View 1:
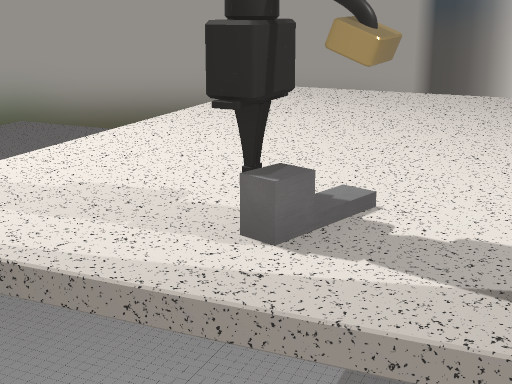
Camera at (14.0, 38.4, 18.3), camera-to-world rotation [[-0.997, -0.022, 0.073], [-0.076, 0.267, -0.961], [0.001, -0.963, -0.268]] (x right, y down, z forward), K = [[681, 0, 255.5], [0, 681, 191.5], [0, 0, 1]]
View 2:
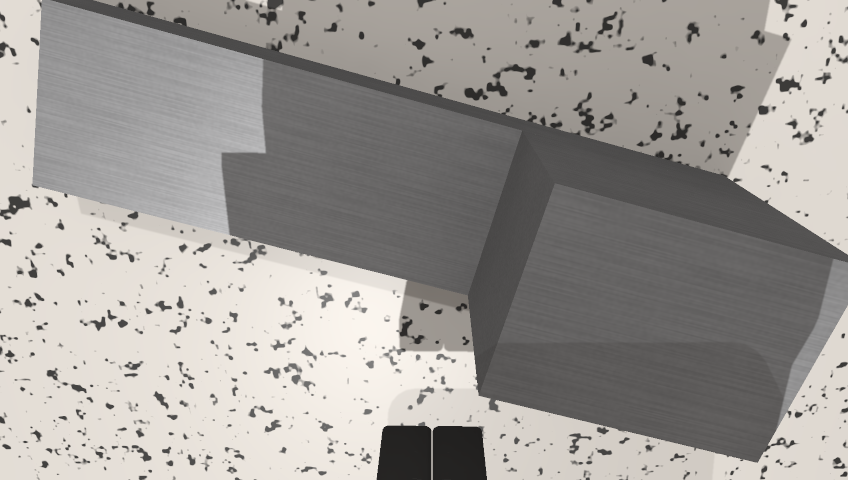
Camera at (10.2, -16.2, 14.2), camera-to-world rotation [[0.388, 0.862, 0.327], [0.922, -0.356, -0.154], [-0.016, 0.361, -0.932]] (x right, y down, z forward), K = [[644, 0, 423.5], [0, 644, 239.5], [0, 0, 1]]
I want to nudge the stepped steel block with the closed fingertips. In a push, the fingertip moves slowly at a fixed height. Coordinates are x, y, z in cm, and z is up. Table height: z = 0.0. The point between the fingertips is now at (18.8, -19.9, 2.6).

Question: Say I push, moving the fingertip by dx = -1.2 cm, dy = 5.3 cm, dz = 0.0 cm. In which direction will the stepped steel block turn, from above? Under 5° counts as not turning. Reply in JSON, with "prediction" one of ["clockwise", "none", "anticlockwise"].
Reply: {"prediction": "anticlockwise"}

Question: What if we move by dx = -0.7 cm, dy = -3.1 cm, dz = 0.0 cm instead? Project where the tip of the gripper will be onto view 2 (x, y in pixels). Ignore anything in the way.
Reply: (293, 461)
